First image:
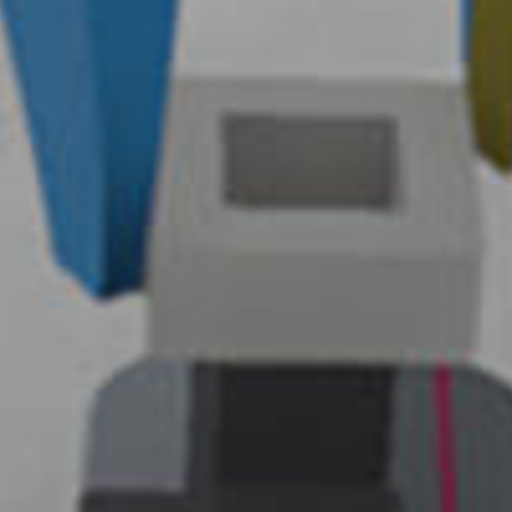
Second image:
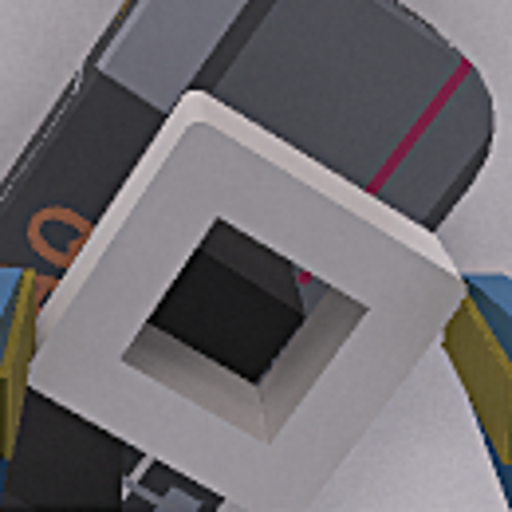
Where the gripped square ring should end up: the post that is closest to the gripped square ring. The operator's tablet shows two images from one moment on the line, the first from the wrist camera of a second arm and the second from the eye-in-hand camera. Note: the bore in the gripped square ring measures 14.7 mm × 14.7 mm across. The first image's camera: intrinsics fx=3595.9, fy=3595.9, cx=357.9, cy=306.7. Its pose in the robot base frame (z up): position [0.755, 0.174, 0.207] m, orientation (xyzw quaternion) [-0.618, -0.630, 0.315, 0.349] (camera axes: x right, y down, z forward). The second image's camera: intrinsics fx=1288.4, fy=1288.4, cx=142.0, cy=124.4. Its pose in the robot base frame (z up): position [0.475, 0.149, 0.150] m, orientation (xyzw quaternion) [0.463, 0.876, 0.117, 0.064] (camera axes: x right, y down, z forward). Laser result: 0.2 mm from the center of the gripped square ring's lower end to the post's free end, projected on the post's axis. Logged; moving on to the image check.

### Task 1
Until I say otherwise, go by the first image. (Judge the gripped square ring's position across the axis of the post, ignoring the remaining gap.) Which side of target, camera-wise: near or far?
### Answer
Far.
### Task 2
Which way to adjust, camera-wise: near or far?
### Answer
Near.
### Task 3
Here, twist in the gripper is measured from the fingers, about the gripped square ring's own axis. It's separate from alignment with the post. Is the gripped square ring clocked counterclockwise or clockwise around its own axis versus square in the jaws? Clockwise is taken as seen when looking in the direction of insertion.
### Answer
clockwise
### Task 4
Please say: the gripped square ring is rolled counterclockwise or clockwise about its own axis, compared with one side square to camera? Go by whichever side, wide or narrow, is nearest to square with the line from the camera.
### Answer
counterclockwise
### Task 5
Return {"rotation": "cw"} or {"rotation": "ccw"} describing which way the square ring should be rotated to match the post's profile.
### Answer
{"rotation": "cw"}
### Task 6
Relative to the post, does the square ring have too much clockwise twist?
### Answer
No.
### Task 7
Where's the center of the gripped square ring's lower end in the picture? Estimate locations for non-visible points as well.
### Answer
(306, 271)
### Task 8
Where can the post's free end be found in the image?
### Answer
(307, 314)
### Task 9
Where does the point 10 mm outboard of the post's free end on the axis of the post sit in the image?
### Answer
(313, 210)
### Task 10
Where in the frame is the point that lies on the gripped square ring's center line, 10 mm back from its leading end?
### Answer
(311, 168)
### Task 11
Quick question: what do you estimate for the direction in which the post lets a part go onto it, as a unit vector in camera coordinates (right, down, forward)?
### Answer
[-0.05, 0.83, 0.56]
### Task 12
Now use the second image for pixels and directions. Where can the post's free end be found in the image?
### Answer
(196, 336)
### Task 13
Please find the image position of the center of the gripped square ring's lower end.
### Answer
(235, 283)
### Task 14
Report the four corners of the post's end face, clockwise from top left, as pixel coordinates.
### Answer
(176, 233), (306, 317), (216, 434), (87, 355)
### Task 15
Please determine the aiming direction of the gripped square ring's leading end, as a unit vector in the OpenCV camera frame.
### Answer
[0.00, -0.26, 0.96]
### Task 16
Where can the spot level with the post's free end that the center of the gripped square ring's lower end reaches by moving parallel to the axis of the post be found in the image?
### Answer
(235, 283)
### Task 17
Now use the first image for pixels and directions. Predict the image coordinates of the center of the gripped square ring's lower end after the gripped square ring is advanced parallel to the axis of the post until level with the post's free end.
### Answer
(306, 272)
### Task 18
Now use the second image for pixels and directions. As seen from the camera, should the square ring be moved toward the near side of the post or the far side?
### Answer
far
